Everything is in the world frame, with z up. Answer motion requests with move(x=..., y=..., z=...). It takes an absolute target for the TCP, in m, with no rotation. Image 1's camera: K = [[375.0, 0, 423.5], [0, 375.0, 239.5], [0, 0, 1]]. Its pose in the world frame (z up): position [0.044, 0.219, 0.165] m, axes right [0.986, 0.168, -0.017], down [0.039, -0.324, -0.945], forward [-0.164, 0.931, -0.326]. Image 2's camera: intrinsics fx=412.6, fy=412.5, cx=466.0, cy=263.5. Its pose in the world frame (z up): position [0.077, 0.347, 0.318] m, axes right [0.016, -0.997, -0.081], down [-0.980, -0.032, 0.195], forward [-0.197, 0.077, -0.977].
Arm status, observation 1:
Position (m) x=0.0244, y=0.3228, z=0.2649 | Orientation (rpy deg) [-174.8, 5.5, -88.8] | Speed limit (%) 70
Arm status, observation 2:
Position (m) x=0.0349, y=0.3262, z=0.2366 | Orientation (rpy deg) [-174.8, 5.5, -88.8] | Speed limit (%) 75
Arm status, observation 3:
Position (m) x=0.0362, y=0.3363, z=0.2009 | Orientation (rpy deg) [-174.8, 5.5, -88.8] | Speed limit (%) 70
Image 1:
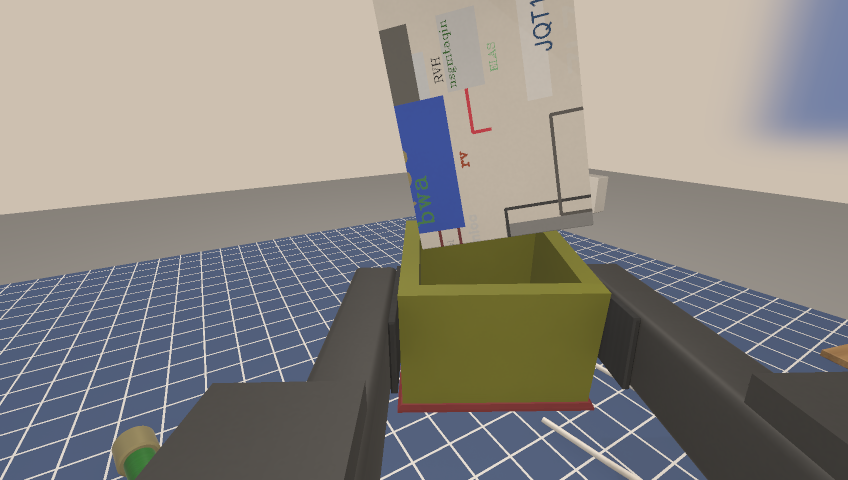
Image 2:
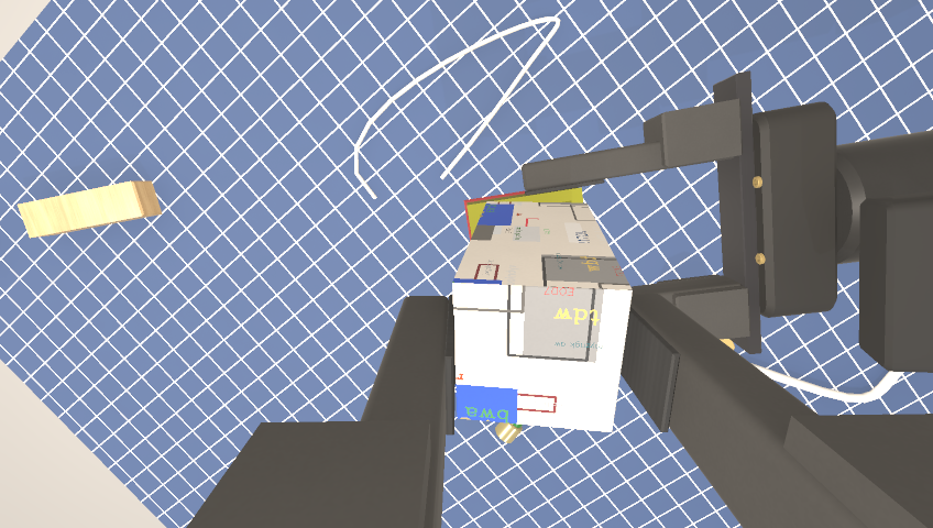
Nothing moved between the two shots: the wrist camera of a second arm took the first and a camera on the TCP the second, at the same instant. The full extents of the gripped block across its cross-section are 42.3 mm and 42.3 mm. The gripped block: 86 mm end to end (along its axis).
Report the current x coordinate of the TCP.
0.0362

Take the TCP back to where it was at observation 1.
move(x=0.0244, y=0.3228, z=0.2649)

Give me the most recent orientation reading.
[-174.8, 5.5, -88.8]
